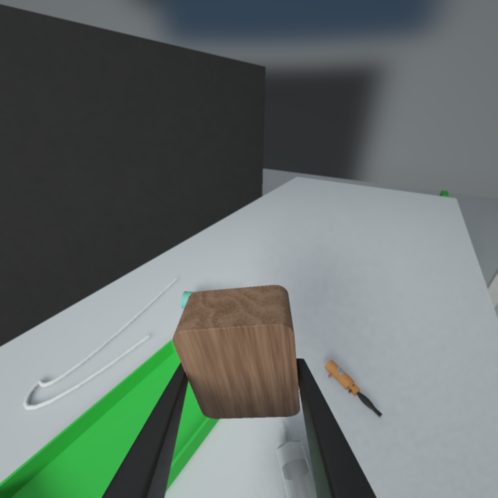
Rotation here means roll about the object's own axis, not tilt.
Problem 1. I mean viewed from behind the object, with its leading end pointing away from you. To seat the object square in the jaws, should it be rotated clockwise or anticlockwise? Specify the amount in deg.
clockwise, 8.2°
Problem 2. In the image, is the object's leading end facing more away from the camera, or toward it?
away
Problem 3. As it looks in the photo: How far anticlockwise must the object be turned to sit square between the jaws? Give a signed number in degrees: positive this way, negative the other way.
-8.2
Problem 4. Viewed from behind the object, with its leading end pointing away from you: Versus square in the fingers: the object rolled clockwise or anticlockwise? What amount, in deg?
anticlockwise, 8.2°
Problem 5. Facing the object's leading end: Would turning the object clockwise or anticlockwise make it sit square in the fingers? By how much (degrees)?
anticlockwise, 8.2°
